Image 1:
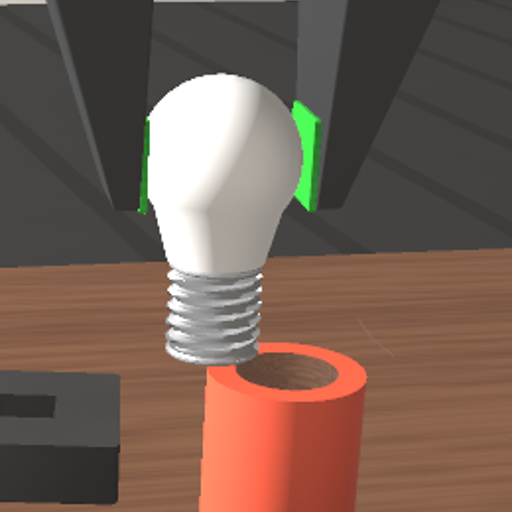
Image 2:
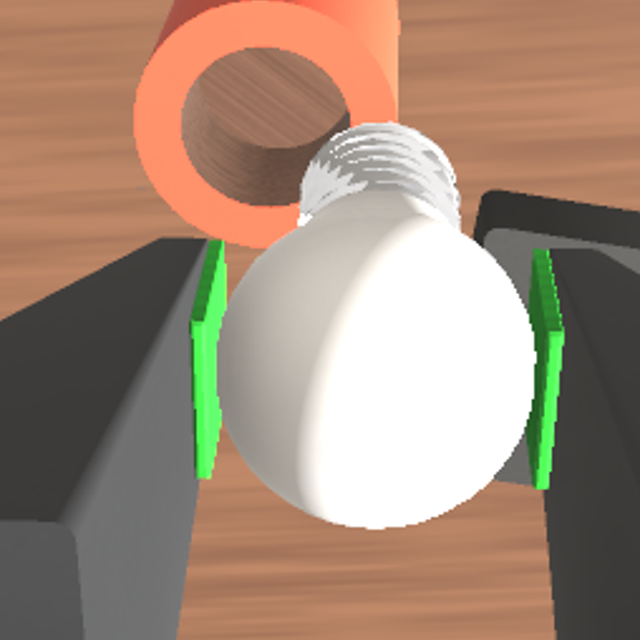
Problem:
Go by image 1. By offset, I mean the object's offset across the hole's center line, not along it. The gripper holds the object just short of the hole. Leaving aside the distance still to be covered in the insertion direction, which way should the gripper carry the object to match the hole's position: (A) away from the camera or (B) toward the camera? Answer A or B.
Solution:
B
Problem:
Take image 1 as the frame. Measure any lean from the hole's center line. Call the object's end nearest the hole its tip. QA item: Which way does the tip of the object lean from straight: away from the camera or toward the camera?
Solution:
The tip leans 2° toward the camera.
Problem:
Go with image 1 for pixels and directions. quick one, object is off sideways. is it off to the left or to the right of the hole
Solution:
to the left
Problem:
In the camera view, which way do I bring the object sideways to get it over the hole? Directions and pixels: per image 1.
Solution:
To the right
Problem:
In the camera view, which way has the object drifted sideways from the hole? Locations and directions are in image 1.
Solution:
To the left
